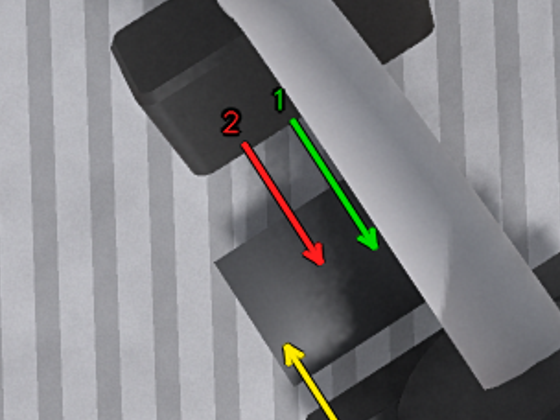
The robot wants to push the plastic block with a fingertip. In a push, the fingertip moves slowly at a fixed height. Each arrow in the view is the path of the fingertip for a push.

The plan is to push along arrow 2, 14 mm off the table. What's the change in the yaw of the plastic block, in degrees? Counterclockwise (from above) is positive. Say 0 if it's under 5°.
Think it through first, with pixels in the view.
The push goes from [244, 144] to [320, 261].
In the view, it goes mostly down.
The center of mass is at [327, 275].
The push's line passes through the center of mass.
Pushing down, through the center of mass, slides it with almost no turn.
Answer: 0
